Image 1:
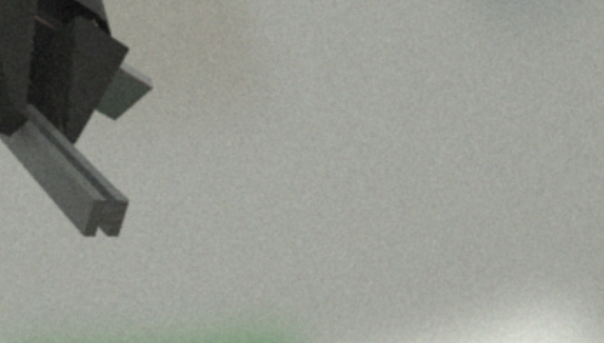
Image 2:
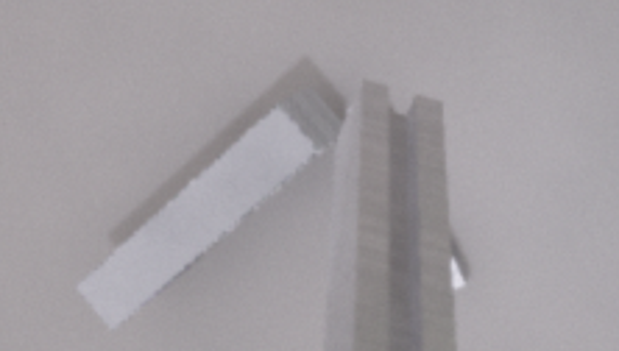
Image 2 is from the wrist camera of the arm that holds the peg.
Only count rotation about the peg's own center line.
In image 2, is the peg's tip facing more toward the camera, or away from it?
Away

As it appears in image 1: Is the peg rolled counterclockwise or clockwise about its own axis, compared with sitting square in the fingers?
Counterclockwise

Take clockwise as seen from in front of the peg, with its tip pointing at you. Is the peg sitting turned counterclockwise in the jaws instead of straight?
Yes

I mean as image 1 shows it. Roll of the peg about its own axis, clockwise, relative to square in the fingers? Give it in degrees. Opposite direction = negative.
-19
